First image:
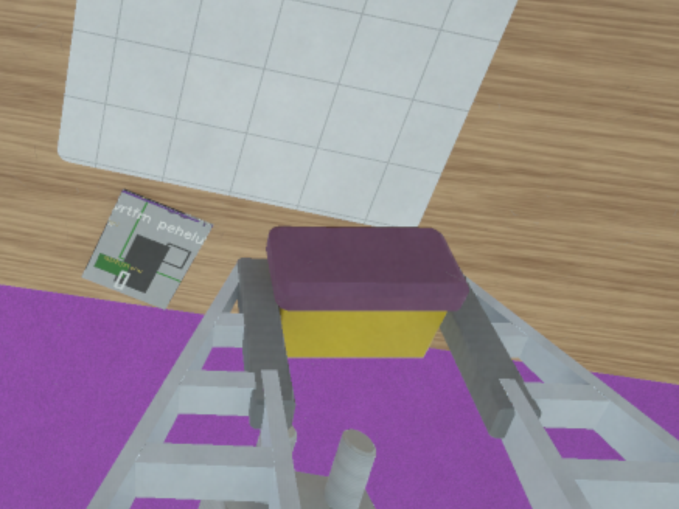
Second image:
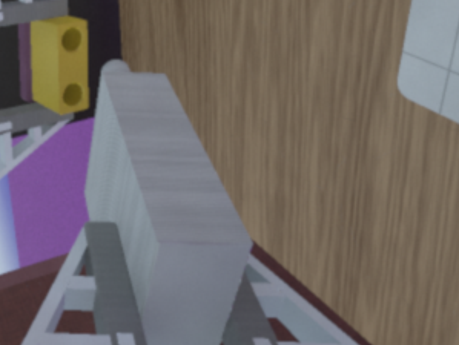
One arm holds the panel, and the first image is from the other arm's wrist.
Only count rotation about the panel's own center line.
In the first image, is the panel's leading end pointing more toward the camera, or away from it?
Toward
